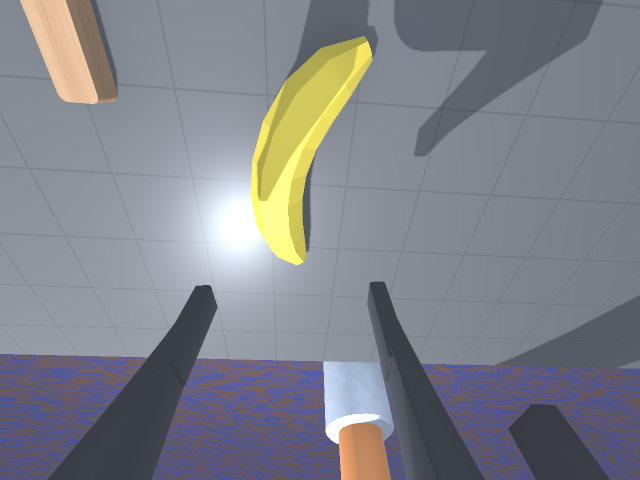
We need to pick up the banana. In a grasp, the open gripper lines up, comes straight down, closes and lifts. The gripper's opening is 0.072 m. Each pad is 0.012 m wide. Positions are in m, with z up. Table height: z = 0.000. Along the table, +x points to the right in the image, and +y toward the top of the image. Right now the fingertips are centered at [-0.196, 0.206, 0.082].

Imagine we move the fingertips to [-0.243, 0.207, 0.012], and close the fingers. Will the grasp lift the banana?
No

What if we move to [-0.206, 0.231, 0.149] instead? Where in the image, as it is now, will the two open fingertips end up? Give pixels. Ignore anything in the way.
[27, 445] and [388, 435]

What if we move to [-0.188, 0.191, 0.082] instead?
[237, 318] and [380, 315]

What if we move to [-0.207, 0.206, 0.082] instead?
[190, 296] and [344, 293]

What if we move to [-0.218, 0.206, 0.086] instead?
[164, 303] and [322, 300]

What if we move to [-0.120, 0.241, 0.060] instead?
[376, 206] and [527, 203]

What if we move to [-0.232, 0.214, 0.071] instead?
[143, 268] and [291, 265]

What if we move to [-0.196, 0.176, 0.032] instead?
[247, 275] and [351, 272]
